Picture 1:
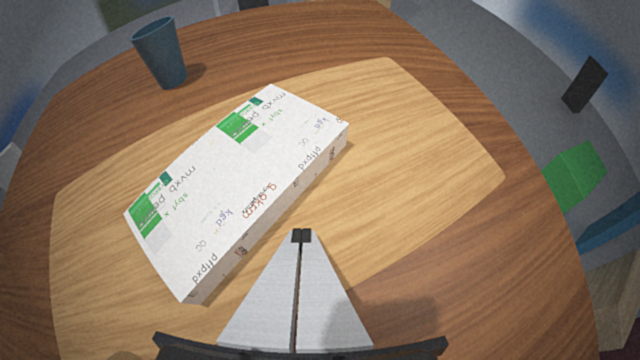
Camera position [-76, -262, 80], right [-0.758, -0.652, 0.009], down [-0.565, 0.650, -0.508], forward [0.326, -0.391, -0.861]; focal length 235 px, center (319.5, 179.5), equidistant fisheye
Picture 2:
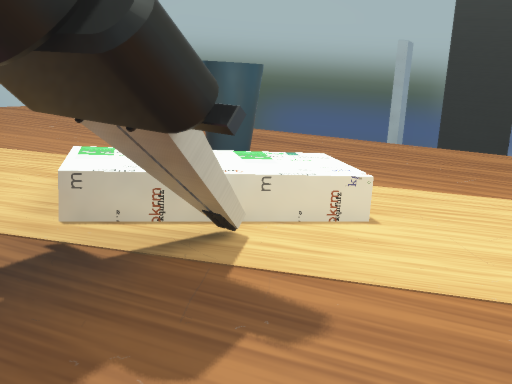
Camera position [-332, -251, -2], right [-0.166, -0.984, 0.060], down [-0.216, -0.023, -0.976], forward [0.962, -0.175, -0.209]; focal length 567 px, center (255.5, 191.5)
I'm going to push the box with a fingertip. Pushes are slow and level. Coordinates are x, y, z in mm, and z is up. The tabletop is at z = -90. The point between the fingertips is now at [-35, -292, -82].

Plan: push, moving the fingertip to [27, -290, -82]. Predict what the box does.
It slides along with almost no turn.

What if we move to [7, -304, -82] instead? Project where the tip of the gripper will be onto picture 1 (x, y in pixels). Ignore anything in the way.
[273, 189]

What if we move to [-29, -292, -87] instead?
[296, 231]

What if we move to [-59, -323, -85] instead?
[353, 225]

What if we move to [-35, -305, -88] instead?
[314, 224]
